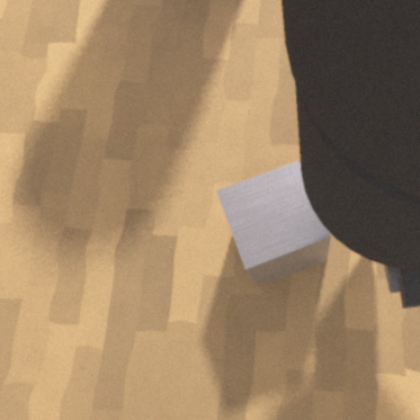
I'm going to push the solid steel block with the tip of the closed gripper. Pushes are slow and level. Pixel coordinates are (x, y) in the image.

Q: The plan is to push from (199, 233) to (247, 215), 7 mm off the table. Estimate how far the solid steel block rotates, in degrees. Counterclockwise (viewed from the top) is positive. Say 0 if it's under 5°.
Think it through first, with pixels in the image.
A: In the image, it goes mostly right.
The center of mass is at (277, 229). Projected to the push's height, it's at (279, 237).
The push's line passes above the center of mass.
Pushing right, above the center of mass, turns it clockwise.
Answer: -15
